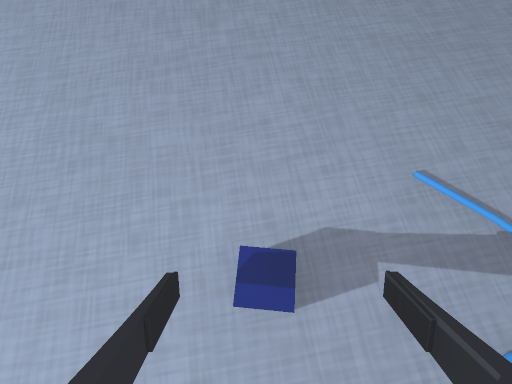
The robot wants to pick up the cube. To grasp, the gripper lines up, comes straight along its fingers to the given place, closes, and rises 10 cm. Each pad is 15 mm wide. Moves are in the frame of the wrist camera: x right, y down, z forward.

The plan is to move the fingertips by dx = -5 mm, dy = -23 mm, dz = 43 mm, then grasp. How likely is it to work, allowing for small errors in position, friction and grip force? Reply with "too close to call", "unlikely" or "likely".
unlikely

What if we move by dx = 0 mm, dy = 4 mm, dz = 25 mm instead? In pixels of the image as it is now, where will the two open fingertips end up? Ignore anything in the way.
(190, 275) and (363, 275)

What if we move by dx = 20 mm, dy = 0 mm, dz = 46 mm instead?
(228, 261) and (380, 260)

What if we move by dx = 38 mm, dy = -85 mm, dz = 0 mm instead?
(252, 119) and (457, 116)

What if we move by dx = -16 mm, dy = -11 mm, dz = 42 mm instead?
(174, 246) and (330, 245)
